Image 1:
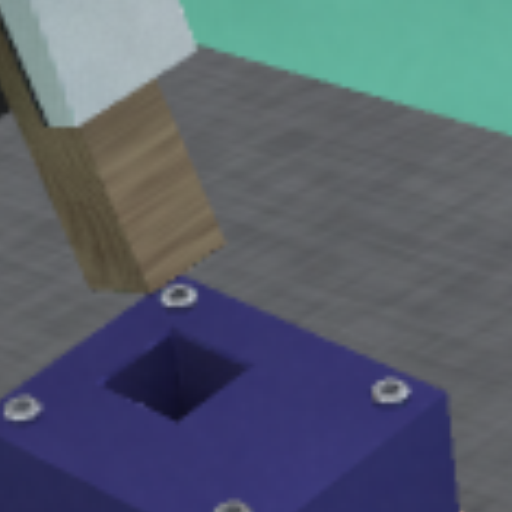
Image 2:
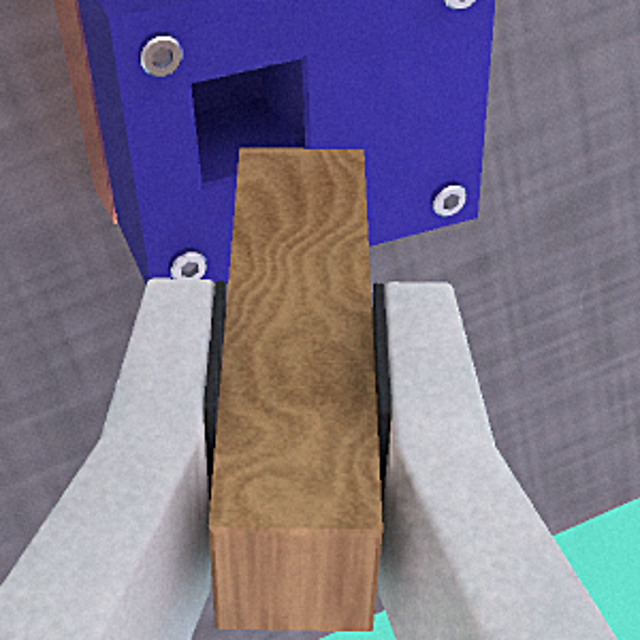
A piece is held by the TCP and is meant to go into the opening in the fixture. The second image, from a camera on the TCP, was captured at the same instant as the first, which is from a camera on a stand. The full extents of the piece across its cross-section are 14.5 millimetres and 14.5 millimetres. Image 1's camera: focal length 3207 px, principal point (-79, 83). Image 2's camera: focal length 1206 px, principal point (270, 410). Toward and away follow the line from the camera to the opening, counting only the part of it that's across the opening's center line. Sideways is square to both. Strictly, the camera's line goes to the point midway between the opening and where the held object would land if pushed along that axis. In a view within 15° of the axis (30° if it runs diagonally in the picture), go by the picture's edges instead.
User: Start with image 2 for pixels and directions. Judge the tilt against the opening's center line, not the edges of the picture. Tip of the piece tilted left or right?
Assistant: Right

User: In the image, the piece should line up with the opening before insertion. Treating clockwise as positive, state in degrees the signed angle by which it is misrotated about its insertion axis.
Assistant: +3°
